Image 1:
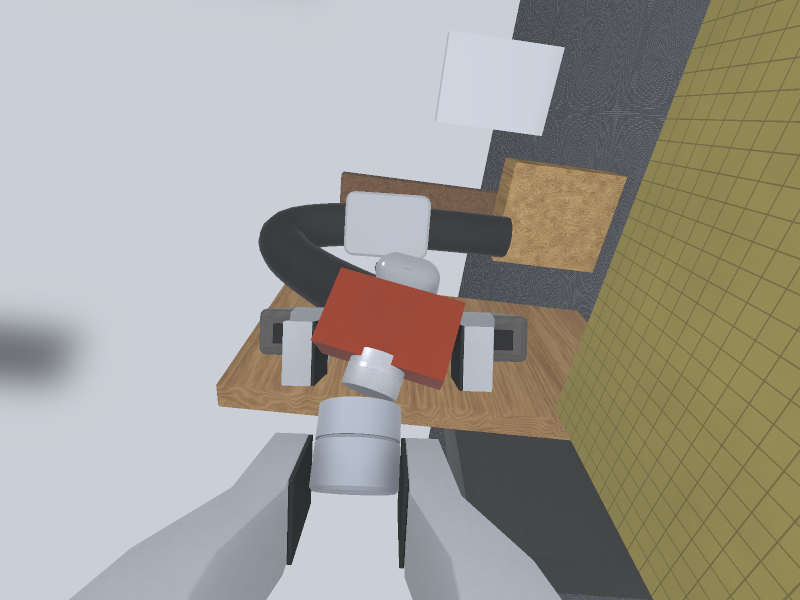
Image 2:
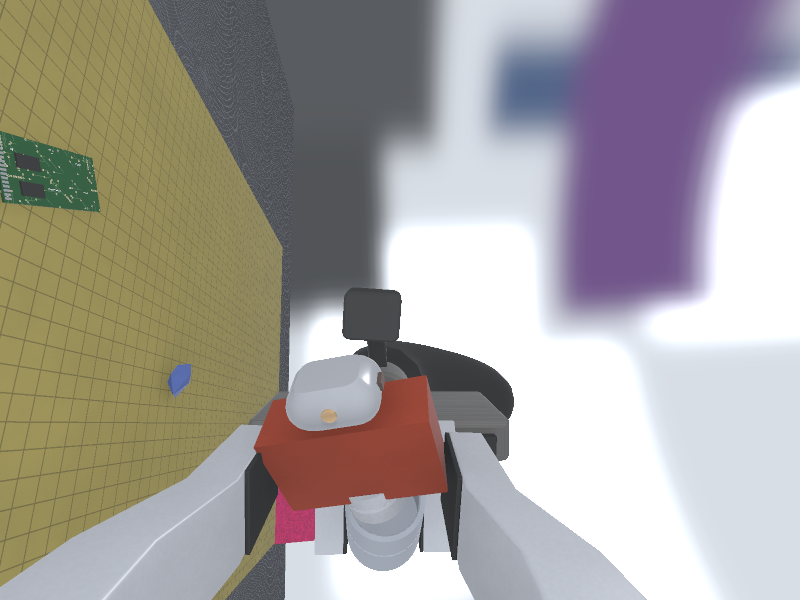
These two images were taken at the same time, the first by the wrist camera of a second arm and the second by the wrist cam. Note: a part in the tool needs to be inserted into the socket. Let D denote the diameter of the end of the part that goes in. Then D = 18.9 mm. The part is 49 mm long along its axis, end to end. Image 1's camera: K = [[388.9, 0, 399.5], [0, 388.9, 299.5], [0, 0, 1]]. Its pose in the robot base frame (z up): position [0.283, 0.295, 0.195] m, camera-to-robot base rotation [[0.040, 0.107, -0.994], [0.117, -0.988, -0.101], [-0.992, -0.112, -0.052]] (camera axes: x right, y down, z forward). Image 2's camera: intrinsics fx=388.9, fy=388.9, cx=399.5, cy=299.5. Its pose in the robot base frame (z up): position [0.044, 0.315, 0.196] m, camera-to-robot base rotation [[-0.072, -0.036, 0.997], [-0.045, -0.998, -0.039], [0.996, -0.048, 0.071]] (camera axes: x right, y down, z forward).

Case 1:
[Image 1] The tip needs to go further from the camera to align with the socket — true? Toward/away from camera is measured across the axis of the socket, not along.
No
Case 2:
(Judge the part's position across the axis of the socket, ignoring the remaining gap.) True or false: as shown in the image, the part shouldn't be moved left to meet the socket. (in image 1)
False
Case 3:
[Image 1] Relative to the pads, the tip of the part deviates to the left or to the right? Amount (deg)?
15.9 deg left
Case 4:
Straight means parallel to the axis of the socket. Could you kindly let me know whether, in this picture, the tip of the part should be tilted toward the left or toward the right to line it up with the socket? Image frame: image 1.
The tip should be tilted toward the right.
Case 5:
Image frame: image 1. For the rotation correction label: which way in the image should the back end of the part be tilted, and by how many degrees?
Left, 15.2°
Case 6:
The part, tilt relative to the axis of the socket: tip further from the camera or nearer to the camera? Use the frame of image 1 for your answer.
Further
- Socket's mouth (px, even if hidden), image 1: (360, 407)
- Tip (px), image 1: (368, 392)
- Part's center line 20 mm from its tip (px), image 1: (387, 336)
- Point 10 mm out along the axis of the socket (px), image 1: (363, 376)
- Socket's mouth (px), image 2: (385, 497)
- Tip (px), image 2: (379, 494)
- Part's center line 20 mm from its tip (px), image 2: (360, 451)
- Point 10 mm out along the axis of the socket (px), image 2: (386, 481)
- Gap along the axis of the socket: 5.4 mm
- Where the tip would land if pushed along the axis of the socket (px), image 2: (378, 502)
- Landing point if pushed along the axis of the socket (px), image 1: (367, 409)
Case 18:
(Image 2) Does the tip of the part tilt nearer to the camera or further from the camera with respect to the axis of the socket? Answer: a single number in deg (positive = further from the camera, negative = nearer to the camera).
-7.3
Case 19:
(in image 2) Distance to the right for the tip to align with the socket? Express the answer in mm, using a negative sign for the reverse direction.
2.0
